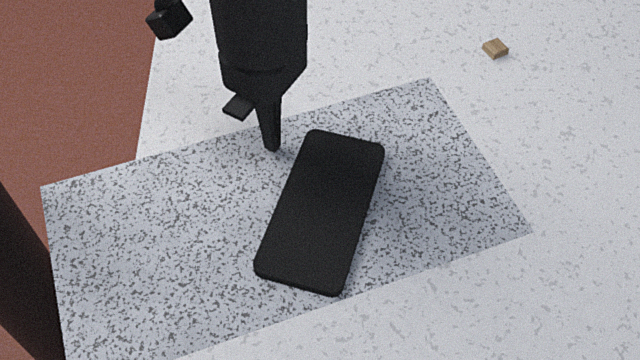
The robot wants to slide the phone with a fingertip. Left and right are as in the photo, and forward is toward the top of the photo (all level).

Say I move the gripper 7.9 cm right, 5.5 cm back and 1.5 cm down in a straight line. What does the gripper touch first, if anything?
The phone
